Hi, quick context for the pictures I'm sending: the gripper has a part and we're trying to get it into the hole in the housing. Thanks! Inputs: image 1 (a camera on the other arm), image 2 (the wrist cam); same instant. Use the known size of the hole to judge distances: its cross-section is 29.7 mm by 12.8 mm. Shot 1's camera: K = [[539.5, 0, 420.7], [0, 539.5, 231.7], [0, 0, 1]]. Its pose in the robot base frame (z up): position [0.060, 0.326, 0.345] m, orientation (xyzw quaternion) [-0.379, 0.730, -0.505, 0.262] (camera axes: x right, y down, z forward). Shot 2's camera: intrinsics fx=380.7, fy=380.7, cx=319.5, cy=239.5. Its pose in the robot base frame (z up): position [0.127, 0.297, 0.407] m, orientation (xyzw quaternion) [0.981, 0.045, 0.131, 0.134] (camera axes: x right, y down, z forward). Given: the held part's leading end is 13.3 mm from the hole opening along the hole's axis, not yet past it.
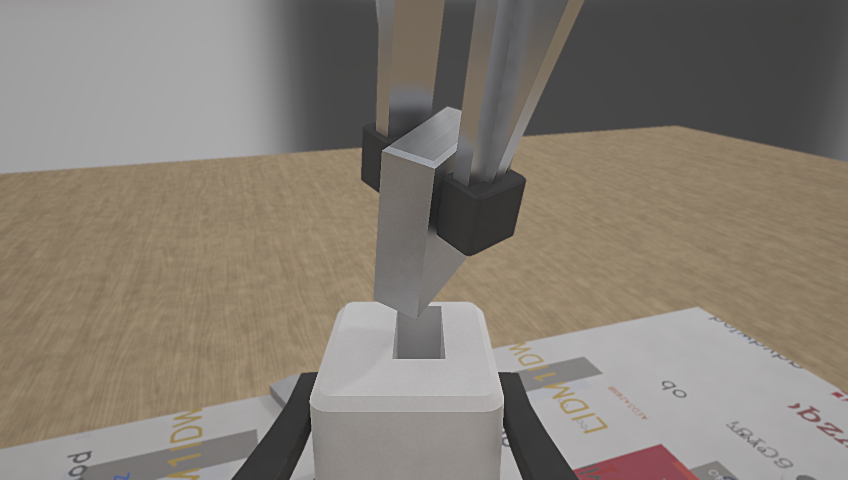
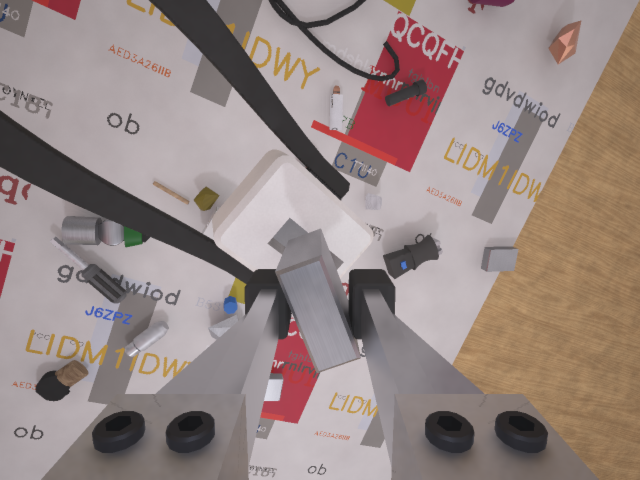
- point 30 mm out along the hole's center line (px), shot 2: x=331, y=285
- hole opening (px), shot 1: x=419, y=329
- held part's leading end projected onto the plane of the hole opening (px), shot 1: x=422, y=326
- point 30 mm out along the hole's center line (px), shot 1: x=419, y=221
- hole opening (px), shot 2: x=307, y=253
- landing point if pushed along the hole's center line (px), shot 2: x=309, y=258
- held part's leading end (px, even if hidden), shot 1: x=422, y=280
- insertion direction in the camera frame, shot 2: [-0.29, -0.31, 0.91]
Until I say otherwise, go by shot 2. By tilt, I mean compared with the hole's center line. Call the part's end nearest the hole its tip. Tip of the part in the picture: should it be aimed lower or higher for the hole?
higher
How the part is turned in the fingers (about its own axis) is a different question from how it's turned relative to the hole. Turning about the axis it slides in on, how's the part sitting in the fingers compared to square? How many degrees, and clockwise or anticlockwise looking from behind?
21 degrees anticlockwise
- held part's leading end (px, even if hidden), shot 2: x=319, y=271
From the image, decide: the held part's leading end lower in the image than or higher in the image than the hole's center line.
lower
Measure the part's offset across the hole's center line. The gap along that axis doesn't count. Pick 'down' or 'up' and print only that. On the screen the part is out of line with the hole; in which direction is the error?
down
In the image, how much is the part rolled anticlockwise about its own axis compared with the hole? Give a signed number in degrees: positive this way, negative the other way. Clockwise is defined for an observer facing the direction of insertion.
-28
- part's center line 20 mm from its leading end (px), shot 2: x=319, y=289
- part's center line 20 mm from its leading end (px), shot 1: x=430, y=216
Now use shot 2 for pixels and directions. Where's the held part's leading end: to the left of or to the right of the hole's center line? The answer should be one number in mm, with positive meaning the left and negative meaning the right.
-0.9
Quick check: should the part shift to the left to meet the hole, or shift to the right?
It should shift to the left.
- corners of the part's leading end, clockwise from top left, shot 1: x=429, y=248, x=462, y=260, x=414, y=318, x=378, y=302
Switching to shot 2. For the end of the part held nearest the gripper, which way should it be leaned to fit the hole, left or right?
right
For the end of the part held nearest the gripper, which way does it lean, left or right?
left
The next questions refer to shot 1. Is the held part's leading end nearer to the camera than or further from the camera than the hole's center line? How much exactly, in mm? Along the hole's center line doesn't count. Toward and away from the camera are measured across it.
2.2 mm further
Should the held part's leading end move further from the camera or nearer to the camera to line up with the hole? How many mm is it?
2.2 mm nearer
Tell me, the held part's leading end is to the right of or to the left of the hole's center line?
right
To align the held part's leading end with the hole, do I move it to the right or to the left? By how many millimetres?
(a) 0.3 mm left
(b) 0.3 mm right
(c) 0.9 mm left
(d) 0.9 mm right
c
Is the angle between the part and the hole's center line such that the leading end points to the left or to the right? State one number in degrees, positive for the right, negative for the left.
-5
